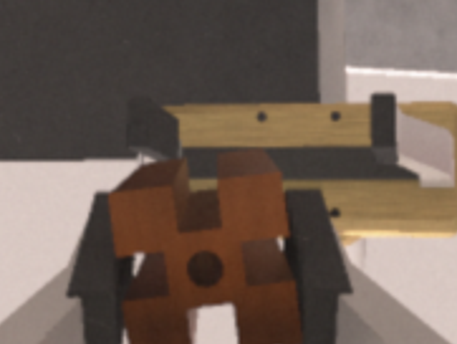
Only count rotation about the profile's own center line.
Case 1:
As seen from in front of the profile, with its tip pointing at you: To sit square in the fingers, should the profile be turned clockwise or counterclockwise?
Counterclockwise
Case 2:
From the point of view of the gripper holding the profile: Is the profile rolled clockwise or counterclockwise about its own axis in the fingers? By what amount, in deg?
Counterclockwise, 7 degrees
